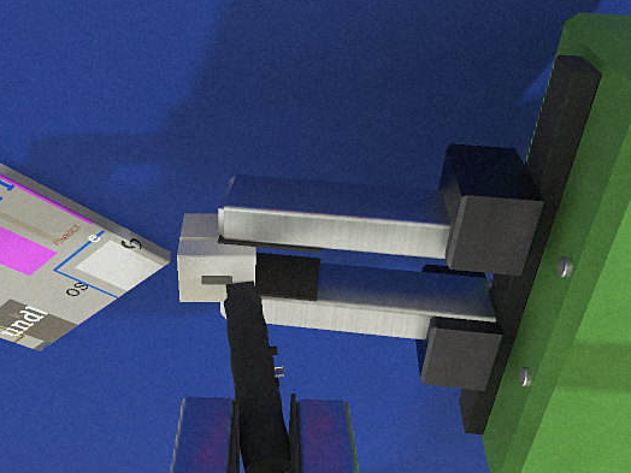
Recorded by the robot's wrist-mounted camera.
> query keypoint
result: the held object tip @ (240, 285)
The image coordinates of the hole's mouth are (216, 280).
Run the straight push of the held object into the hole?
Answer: Not yet. Swing the held object's tail end 6 deg left, pivoting on its leading end. Turn it 5 deg clockwise, as seen from its tail end. Move the held object 6.2 mm left and 1.1 mm closer to the camera. Then slide it straight in.
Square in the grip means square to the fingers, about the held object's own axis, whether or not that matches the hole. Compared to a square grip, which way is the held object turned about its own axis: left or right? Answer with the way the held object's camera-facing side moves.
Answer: Left
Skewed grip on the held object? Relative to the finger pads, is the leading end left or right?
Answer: Left
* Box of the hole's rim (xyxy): [201, 275, 232, 284]
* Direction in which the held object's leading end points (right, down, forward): [-0.12, -0.56, 0.82]
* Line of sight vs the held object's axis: 37 deg
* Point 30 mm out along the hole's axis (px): (211, 359)
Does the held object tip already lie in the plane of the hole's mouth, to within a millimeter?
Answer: Yes
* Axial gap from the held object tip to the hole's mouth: 0.5 mm
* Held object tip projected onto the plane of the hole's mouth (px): (240, 284)
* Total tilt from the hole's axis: 6 deg
